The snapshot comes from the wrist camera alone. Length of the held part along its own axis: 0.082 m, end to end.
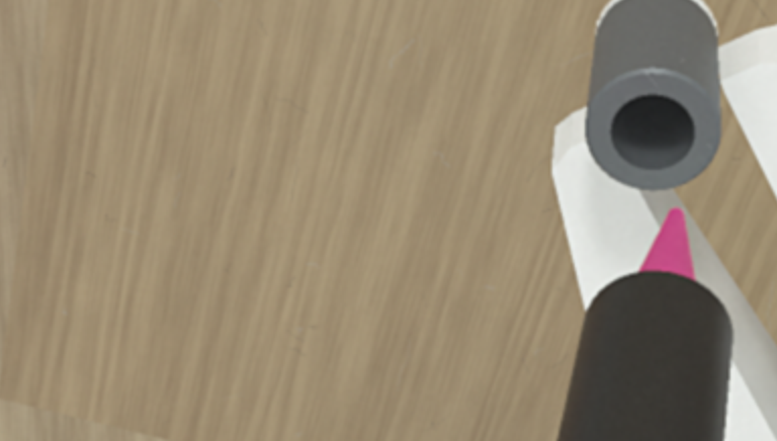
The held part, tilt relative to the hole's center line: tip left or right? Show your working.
Tip at [676, 214]
30 mm back along its center line: [649, 386]
If it were straight, that would be at [673, 386]
The difference has a component of 24.0 px left
At about 11.14 px/mm, that's 24.0 / 11.14 = 2.2 mm
Its rear end leans asin(2.2 / 30) = 4° that way, so its tip points right
=> Right
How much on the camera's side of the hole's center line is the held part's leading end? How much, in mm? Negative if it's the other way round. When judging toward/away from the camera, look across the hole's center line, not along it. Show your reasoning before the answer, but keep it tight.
Tip at [676, 214], hole at [652, 132]
Gap along the axis ≈ 10.2 mm
Pushed straight in, it lands at [676, 166]
Its miss has a component of 33.6 px farther from the camera
Scale that way ≈ 8.07 px/mm
Offset = 33.6 / 8.07 = 4.2 mm
=> -4.2
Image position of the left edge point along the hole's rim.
[610, 131]
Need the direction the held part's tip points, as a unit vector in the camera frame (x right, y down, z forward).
[0.11, -0.59, 0.80]
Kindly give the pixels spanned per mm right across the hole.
9.2
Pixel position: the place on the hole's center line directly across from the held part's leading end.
[650, 179]
